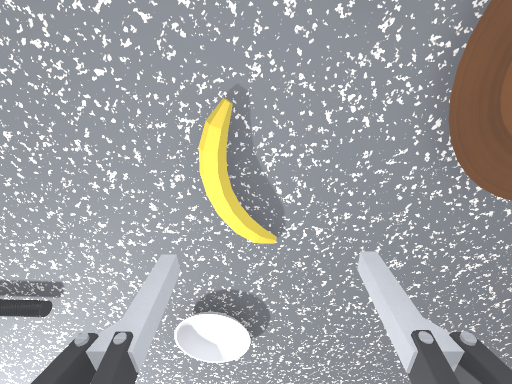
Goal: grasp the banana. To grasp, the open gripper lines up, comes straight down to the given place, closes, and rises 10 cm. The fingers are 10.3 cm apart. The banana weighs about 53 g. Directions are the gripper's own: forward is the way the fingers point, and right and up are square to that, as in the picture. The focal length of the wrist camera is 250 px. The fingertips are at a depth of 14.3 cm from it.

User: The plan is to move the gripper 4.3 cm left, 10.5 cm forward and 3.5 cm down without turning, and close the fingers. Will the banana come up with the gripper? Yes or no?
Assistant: No
